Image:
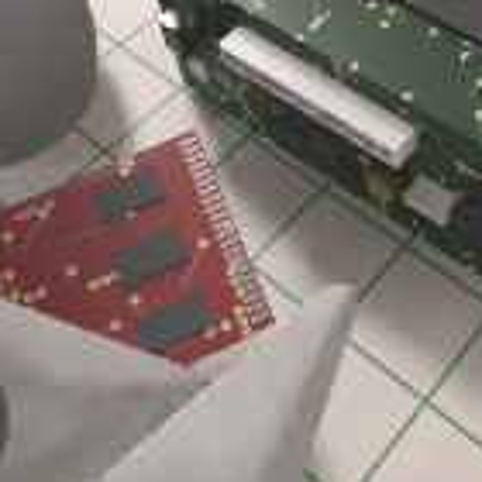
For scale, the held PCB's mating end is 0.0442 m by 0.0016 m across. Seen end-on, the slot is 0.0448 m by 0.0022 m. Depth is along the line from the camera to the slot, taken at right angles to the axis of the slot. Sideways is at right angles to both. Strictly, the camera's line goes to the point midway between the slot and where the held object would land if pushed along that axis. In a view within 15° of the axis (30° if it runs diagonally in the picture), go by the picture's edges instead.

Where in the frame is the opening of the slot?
(303,104)
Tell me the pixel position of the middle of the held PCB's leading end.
(233,220)
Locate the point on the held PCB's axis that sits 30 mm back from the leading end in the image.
(83,288)
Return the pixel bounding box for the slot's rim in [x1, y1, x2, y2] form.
[225, 53, 389, 159]
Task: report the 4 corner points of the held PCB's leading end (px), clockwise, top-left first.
(195,129), (274,319), (275,321), (196,133)
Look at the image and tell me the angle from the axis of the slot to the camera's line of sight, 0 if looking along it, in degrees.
66°
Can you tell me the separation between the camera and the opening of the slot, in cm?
19.6 cm
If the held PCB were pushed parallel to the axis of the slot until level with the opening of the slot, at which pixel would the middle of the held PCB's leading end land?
(321,130)
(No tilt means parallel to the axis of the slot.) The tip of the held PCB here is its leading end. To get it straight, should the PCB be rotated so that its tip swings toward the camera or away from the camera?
Away from the camera
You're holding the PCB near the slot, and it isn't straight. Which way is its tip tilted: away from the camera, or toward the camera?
toward
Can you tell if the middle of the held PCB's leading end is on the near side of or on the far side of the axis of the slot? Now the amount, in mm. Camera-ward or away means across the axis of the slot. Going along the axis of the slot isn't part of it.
far side, 3.4 mm
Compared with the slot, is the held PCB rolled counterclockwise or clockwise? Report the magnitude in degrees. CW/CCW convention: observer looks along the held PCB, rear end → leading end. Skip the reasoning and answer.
clockwise, 9°
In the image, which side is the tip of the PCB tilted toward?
Right
